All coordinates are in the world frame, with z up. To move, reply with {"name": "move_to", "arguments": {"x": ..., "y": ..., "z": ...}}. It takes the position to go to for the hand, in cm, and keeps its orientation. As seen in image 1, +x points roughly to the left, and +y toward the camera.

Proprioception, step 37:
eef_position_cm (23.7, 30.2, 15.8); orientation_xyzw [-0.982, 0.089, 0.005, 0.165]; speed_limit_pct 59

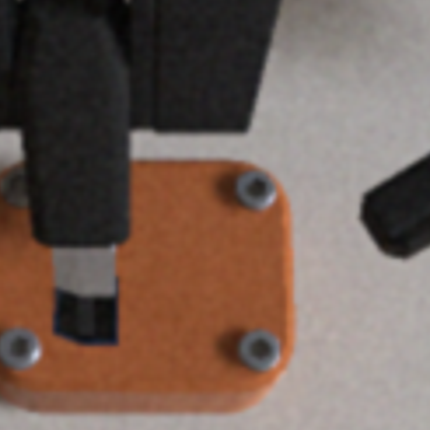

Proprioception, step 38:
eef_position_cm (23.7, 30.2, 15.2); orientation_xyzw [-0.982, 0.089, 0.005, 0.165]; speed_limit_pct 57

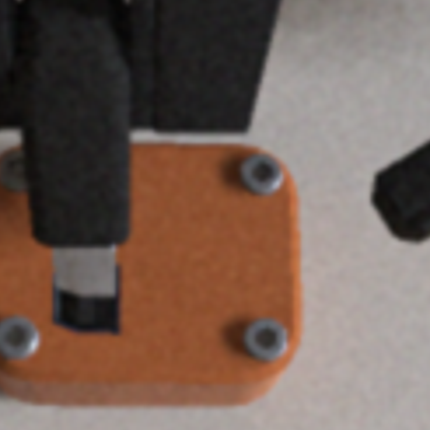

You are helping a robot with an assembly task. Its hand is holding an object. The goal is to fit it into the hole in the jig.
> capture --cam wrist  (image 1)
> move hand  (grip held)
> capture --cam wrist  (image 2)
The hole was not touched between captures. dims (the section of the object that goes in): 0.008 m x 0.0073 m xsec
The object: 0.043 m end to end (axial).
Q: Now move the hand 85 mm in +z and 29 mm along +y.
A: {"name": "move_to", "arguments": {"x": 23.7, "y": 33.1, "z": 23.7}}
